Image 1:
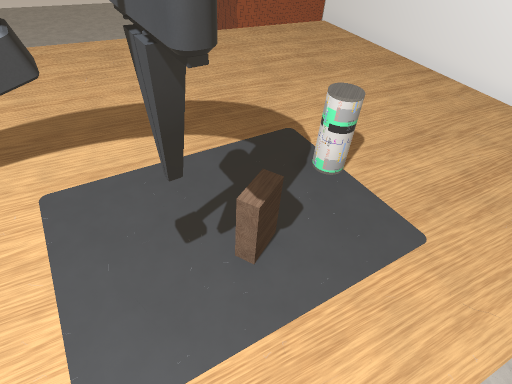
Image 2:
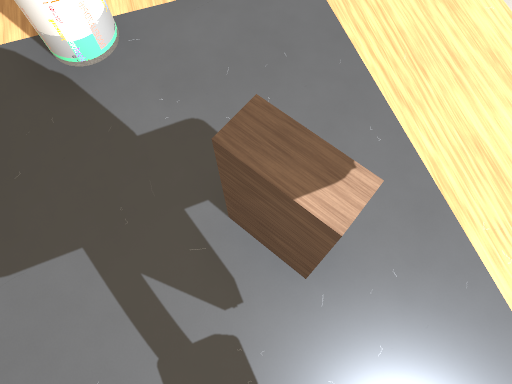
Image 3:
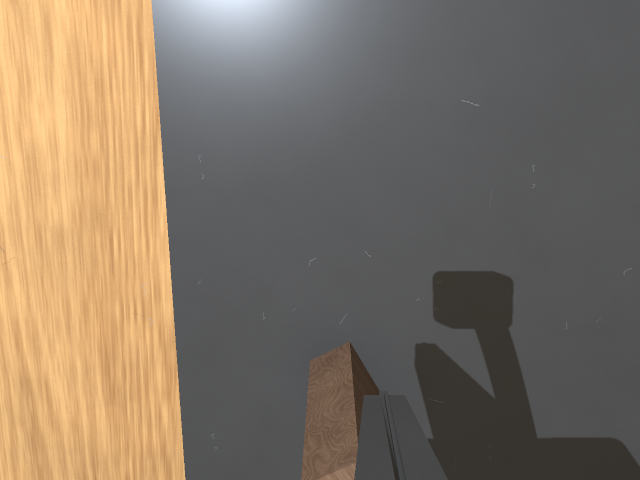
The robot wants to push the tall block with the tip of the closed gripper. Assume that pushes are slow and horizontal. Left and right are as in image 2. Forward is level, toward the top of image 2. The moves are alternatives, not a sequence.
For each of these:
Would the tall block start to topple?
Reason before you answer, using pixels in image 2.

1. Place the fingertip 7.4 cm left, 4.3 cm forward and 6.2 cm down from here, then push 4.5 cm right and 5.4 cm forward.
Center of mass: (285, 203)
Path: (190, 288) to (309, 150)
The push is 8.8 cm up, and the edge of the base is 1.4 cm past the center of mass.
Tipping takes table friction over about 0.2, and most tables have more.
Answer: Yes.

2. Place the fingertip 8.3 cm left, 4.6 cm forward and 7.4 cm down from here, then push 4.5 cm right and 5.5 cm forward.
Center of mass: (285, 203)
Path: (172, 283) to (285, 157)
The push is 7.5 cm up, and the edge of the base is 1.5 cm past the center of mass.
Tipping takes table friction over about 0.2, and most tables have more.
Answer: Yes.
